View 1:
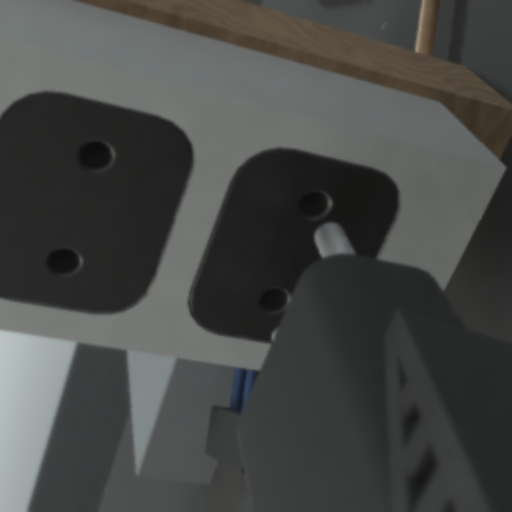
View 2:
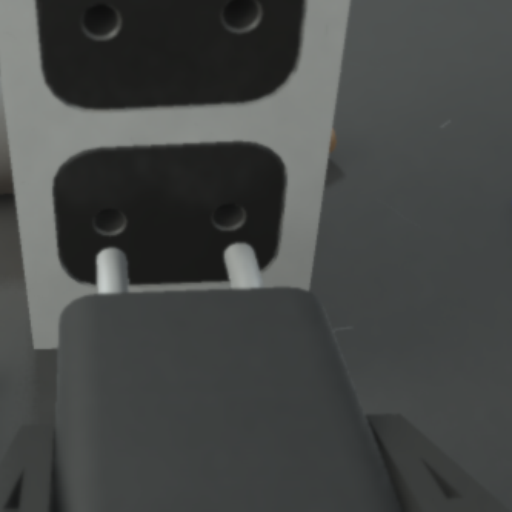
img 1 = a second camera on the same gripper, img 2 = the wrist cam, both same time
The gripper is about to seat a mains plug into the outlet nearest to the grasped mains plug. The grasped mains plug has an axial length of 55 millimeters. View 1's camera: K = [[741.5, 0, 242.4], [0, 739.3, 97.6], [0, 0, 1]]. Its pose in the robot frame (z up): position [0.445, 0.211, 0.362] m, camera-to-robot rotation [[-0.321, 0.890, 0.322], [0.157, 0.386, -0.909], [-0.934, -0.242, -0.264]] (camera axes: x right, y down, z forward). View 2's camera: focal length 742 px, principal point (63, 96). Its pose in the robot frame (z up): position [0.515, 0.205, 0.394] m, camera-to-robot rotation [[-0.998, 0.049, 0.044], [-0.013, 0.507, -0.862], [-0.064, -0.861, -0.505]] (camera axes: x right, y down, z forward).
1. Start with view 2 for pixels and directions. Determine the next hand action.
It's lined up and straight, so slide it straight in.
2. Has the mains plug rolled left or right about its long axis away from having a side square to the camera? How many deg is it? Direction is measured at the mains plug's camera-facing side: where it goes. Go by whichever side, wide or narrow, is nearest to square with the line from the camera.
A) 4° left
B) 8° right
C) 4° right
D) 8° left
B
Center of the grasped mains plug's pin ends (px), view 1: (306, 284)
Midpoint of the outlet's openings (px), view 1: (294, 254)
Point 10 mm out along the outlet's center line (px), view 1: (308, 292)
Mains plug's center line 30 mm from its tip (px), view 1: (365, 443)
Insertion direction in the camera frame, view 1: [-0.16, -0.39, 0.91]
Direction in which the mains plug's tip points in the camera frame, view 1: [-0.16, -0.39, 0.91]
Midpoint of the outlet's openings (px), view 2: (168, 219)
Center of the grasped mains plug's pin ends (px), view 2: (174, 254)
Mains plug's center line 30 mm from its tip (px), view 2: (204, 433)
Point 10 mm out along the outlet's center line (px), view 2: (176, 263)
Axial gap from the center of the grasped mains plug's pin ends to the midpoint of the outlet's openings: 8.0 mm
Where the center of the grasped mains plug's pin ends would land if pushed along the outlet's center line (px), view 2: (168, 220)
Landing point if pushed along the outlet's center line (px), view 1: (294, 254)
